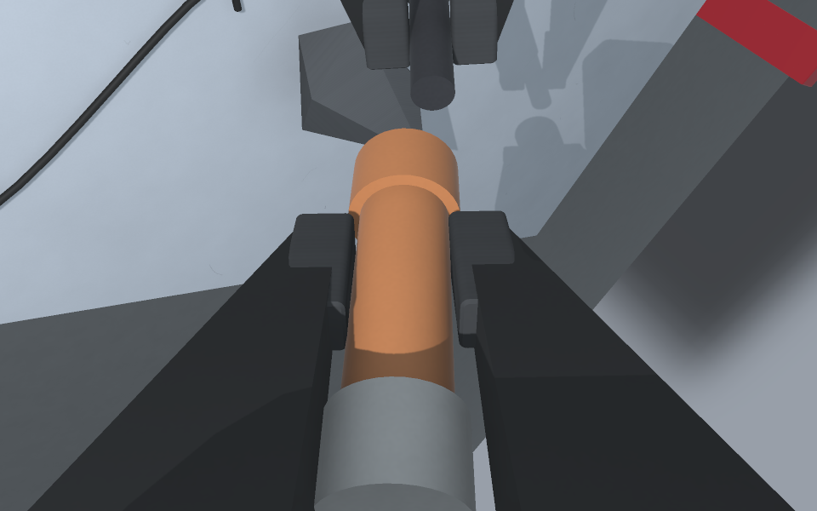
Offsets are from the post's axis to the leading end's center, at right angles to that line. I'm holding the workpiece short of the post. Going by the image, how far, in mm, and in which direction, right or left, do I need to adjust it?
5.7 mm, right
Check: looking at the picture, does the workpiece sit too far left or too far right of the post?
Too far left
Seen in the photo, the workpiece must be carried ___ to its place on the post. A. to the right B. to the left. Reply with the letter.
A
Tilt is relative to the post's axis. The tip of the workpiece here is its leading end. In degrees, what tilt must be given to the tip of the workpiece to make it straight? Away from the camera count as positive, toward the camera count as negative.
-10.3°
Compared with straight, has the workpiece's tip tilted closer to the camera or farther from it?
Farther from the camera.
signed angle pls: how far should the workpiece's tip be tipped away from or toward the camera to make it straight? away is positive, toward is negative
-10.3°
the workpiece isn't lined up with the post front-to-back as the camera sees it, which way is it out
back, away from the camera
